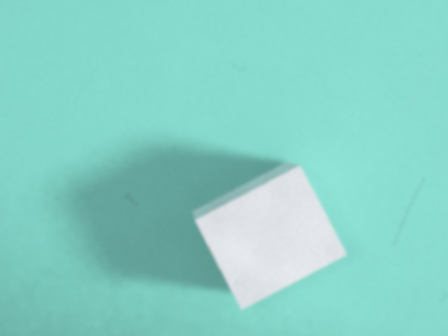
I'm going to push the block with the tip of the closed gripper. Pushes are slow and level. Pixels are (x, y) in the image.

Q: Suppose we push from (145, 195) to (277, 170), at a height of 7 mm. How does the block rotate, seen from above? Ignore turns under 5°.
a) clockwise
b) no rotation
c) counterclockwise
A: a
